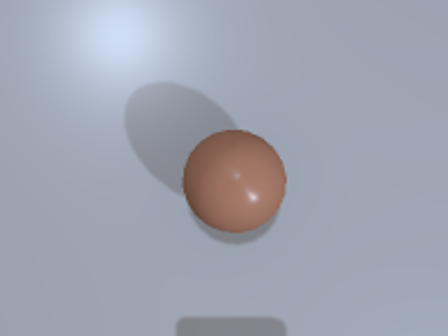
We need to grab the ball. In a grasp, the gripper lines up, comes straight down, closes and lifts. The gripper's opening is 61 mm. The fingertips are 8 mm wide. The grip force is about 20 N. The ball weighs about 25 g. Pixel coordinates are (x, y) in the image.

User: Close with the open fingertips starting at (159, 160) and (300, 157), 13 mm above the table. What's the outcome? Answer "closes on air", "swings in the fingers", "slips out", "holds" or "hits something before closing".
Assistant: holds
